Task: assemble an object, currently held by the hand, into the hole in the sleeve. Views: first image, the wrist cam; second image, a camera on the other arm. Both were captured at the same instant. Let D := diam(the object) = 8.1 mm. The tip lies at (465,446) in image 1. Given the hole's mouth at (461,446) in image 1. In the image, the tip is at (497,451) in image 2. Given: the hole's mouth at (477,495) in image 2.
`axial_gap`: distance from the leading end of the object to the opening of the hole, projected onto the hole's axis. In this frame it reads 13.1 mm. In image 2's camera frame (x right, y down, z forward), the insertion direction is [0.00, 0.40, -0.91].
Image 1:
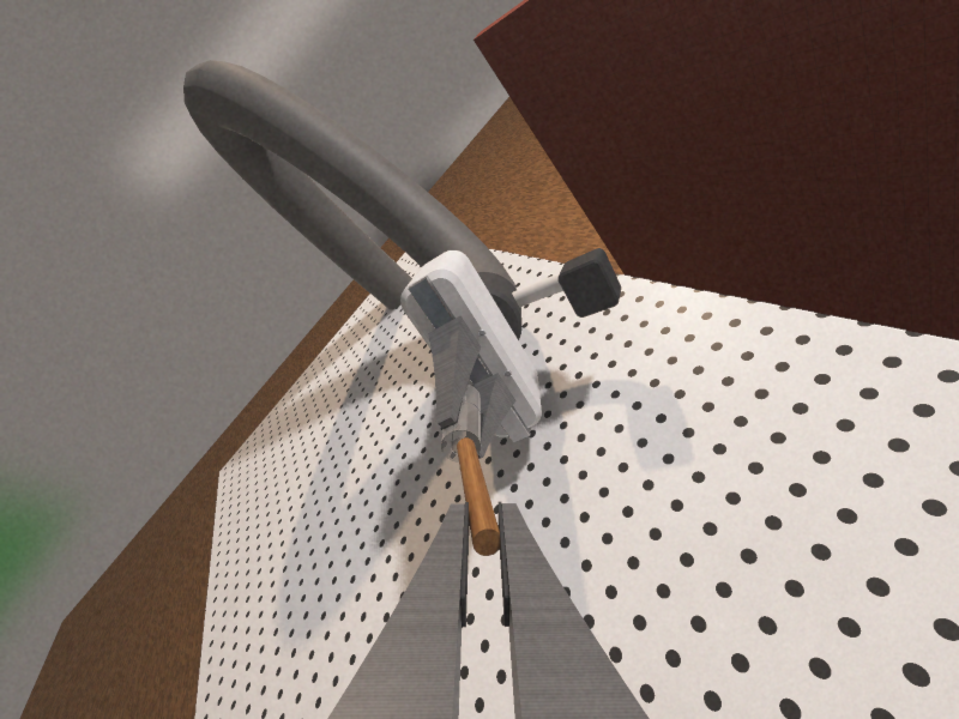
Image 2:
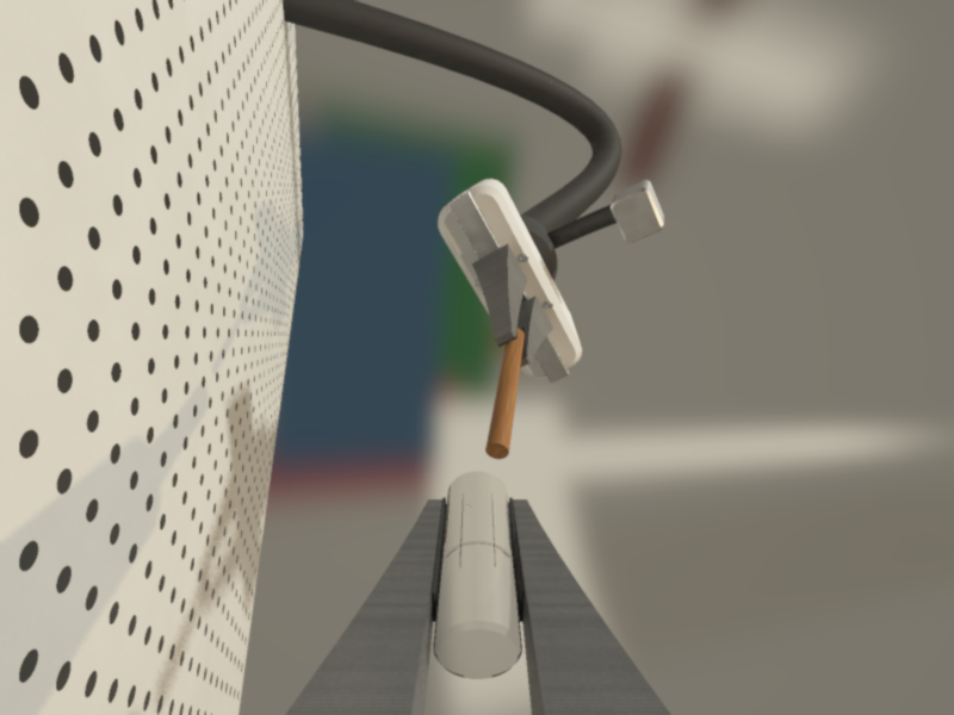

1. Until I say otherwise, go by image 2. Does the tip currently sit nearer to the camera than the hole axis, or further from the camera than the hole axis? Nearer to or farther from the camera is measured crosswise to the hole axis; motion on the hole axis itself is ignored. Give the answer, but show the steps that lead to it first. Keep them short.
Image 2: tip at (497,451), hole at (477,495)
Image 1: tip at (465,446), hole at (461,446)
Let g be the gap along the axis, d the offset away from image 2's camera, and s the offset to the right in image 2
s ≈ 7.0 mm
In image 2 it looks 14.2 mm out along the axis: 0.67 g - 0.74 d + 0.03 s = 14.2
In image 1 it looks -0.1 mm out along the axis: 0.59 g + 0.44 d - 0.68 s = -0.1
Solving: g = 13.1 mm, d = -7.0 mm
Answer: nearer
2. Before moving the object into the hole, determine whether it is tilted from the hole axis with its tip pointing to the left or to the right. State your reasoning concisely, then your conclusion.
Tip at (497,451)
50 mm back along its center line: (511,362)
If it were straight, that would be at (492,383)
The difference has a component of 19.2 px to the right
At about 2.25 px/mm, that's 19.2 / 2.25 = 8.5 mm
Its tail end leans asin(8.5 / 50) = 10° that way, so its tip points to the left
Answer: left
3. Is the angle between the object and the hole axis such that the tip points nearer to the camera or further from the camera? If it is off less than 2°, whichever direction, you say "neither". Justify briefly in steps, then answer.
Tip at (497,451)
50 mm back along its center line: (511,362)
If it were straight, that would be at (492,383)
The difference has a component of 22.3 px nearer to the camera
At about 2.02 px/mm, that's 22.3 / 2.02 = 11.0 mm
Its tail end leans asin(11.0 / 50) = 13° that way, so its tip points further from the camera
Answer: further
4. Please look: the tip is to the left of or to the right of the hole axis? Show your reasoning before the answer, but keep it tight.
Tip at (497,451), hole at (477,495)
Gap along the axis ≈ 13.1 mm
Pushed straight in, it lands at (499,477)
Its miss has a component of 22.1 px to the right
Scale that way ≈ 3.16 px/mm
Offset = 22.1 / 3.16 = 7.0 mm
Answer: right
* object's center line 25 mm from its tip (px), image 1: (471,470)
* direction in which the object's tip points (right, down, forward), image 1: [-0.11, -0.16, 0.98]
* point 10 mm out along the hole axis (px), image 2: (477,474)
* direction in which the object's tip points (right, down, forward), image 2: [-0.16, 0.60, -0.79]
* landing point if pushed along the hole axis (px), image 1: (466,430)
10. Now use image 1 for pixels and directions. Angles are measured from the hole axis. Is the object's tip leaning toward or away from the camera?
It's leaning away from the camera.
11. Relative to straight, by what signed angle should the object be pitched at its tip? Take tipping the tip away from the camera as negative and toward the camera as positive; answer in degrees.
+15°
